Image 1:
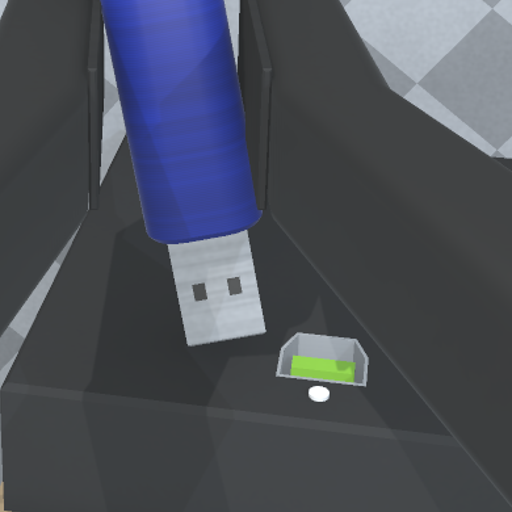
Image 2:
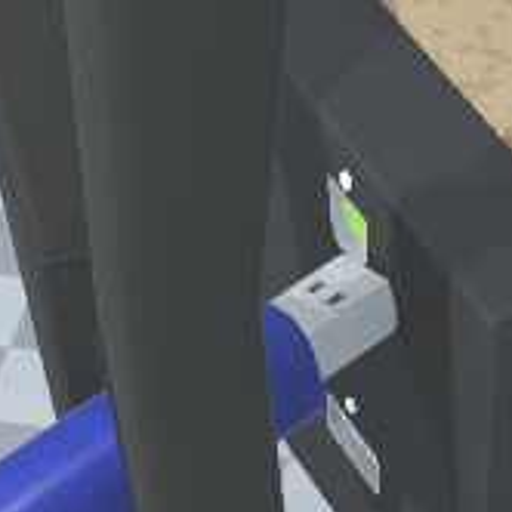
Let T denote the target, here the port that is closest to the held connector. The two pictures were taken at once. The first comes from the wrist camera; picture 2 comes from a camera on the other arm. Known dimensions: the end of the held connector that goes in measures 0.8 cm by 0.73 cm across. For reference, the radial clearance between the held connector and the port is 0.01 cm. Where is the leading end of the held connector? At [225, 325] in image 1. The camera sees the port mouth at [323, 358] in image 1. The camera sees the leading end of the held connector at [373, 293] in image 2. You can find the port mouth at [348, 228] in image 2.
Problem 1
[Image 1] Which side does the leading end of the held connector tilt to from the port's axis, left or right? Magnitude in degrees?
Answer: Right, 12°
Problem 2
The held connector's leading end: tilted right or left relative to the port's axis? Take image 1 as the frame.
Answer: Right
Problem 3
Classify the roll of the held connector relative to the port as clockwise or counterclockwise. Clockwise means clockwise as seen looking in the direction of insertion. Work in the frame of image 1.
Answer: Counterclockwise
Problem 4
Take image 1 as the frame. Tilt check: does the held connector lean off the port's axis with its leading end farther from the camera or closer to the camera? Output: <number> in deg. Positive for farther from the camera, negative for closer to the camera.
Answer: -7
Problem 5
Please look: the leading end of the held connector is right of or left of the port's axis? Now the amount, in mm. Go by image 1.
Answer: Left, 10.2 mm
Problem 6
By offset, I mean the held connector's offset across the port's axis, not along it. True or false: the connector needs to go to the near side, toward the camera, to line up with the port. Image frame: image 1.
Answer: True
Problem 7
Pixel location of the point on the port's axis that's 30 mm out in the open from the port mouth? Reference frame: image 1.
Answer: [340, 88]
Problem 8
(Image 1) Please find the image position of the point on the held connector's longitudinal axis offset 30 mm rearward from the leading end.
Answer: [171, 48]
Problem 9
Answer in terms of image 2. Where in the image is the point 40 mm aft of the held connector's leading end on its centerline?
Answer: [77, 494]
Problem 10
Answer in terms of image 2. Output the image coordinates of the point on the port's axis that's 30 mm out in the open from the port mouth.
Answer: [98, 313]
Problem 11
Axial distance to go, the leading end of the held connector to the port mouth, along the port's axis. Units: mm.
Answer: 2.3 mm
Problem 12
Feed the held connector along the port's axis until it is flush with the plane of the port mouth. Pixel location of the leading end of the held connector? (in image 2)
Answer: [392, 286]
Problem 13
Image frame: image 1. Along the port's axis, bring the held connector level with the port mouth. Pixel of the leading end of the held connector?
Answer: [224, 344]
